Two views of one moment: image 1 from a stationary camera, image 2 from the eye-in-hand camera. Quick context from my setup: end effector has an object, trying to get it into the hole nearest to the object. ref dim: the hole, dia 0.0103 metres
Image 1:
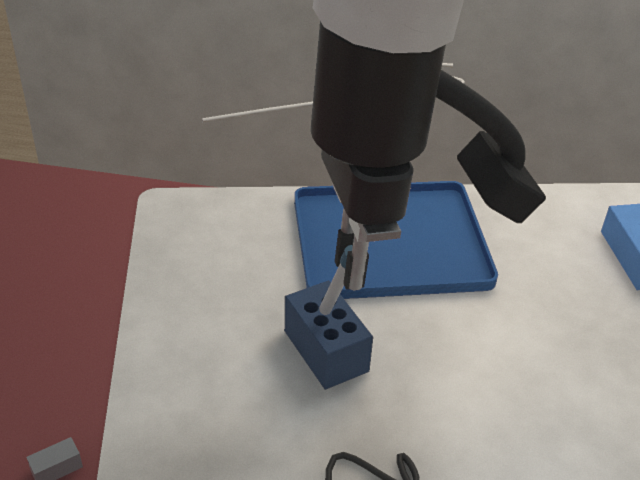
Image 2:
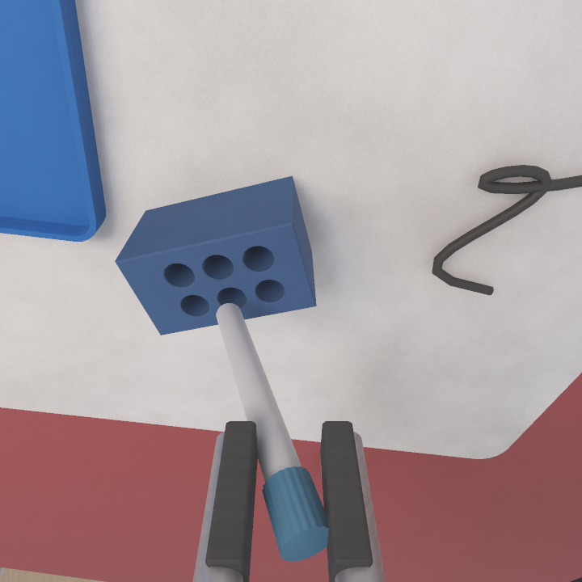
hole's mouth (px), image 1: (321, 320)
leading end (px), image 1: (324, 310)
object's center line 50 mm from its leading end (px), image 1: (342, 273)
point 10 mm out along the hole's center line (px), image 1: (321, 310)
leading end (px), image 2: (228, 312)
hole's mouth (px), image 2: (232, 299)
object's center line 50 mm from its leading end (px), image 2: (268, 430)
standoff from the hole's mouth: 9.6 mm
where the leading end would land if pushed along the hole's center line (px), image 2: (231, 294)
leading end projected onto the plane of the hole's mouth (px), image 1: (324, 319)
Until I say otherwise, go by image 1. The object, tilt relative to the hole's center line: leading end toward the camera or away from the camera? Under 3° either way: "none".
away
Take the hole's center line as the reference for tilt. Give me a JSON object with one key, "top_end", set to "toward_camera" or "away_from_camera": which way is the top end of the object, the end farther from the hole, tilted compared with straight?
{"top_end": "toward_camera"}
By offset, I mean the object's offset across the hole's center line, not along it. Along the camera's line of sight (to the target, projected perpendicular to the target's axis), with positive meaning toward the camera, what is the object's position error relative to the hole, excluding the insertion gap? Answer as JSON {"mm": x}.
{"mm": -0.7}
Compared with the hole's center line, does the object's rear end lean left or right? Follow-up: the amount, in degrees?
right, 11.3°
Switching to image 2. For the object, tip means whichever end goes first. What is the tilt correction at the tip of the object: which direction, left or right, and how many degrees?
Right, 16.3°
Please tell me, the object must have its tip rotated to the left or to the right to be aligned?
To the right.
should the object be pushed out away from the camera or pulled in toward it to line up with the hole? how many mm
pushed out away from the camera, 2.3 mm
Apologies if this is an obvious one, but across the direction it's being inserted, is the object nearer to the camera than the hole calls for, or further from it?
nearer
